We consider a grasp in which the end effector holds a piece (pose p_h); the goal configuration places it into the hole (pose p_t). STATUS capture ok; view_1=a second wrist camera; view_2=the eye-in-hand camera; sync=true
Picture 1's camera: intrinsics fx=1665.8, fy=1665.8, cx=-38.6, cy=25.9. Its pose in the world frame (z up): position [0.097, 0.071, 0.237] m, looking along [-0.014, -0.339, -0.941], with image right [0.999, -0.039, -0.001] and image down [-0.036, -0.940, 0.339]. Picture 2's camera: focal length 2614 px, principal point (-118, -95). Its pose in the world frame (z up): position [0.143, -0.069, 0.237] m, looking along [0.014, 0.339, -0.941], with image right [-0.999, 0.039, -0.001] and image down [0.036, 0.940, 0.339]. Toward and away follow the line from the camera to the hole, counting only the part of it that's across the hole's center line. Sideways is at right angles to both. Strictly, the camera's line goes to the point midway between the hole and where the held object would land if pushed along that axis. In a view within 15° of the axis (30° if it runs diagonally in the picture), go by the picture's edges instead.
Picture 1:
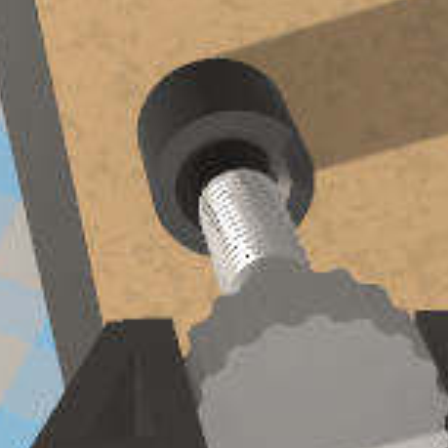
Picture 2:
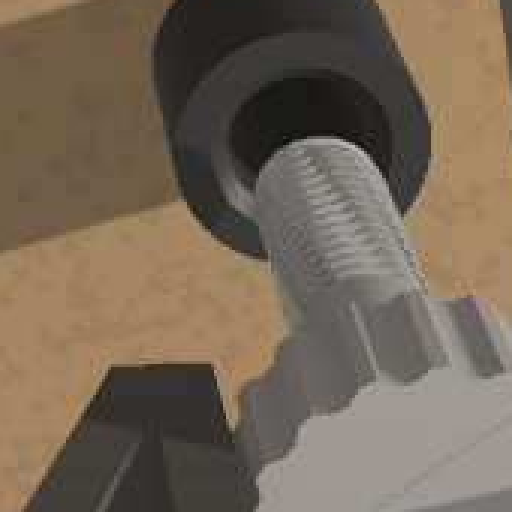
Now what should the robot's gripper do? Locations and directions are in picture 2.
It's lined up and straight, so guide it straight in.
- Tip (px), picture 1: (239, 204)
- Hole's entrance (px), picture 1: (233, 186)
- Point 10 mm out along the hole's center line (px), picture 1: (249, 233)
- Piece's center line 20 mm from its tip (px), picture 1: (277, 311)
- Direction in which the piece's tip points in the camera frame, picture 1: [0.00, -0.34, 0.94]
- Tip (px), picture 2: (317, 193)
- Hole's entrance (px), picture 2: (302, 150)
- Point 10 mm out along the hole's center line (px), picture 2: (328, 223)
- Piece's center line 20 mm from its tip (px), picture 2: (376, 361)
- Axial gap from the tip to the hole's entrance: 5 mm
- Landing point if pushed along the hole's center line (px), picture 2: (305, 156)
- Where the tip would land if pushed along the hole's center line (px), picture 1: (231, 181)
